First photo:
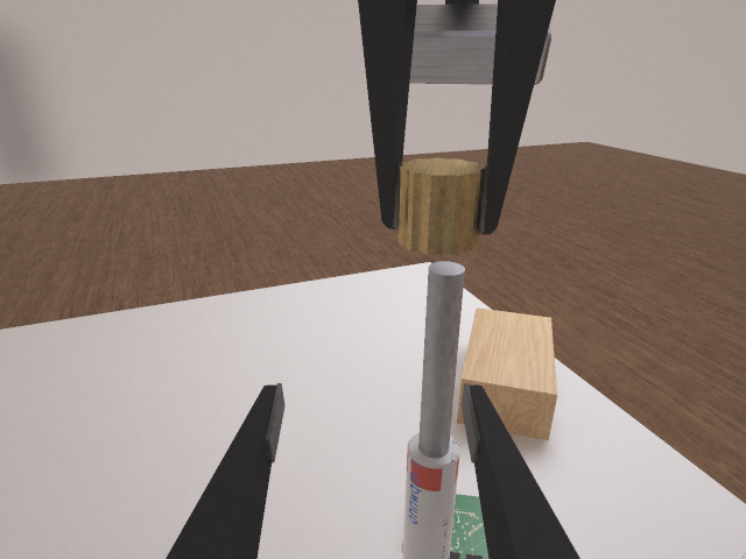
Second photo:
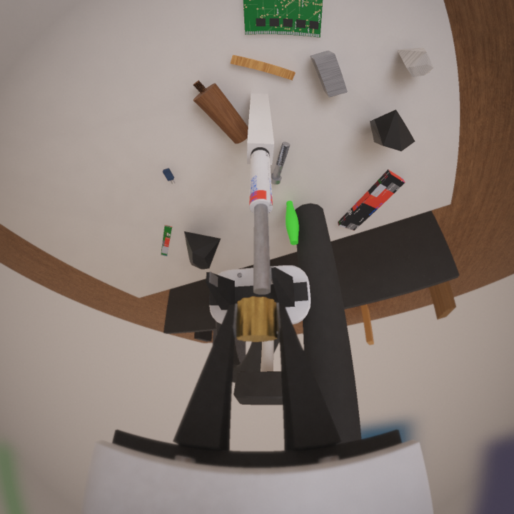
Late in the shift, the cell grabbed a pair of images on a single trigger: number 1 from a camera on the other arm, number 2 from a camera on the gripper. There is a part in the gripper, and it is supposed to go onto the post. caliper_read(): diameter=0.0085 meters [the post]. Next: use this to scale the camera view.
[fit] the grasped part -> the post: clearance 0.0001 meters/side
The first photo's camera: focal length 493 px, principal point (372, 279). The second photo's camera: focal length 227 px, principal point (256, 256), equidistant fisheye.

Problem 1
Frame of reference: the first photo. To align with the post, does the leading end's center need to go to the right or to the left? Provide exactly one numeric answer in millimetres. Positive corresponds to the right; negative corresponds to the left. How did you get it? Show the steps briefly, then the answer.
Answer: Leading end at (437, 240), post at (446, 268)
Gap along the axis ≈ 6.5 mm
Pushed straight on, it lands at (435, 266)
Its miss has a component of 11.0 px to the left
Scale that way ≈ 4.28 px/mm
Offset = 11.0 / 4.28 = 2.6 mm
=> 2.6
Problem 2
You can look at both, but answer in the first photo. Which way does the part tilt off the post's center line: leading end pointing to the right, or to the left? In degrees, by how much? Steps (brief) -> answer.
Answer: Leading end at (437, 240)
10 mm back along its center line: (439, 198)
If it were straight, that would be at (439, 198)
The difference has a component of 0.1 px to the left
At about 4.52 px/mm, that's 0.1 / 4.52 = 0.0 mm
Its back end leans asin(0.0 / 10) = 0° that way
=> 0°
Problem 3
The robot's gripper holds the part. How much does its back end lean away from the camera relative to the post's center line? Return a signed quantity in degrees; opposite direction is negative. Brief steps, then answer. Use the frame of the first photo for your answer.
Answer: If it were straight, the part would be seen about 70° from end-on
It's seen about 70° from end-on
Its back end leans 70 - 70 = 0°
=> 0
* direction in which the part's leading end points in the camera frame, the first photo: [0.00, 0.91, 0.42]
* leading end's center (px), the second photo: (256, 303)
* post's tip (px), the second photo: (262, 291)
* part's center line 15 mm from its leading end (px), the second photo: (256, 334)
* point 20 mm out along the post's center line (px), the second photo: (262, 331)
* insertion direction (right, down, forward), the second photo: [0.00, -0.86, 0.51]
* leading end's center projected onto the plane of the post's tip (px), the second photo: (256, 290)
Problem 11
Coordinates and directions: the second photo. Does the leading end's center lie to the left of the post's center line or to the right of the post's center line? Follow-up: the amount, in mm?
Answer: left, 2.6 mm
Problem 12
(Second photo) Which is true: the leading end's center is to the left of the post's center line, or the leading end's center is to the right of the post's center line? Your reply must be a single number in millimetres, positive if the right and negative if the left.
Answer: -2.6
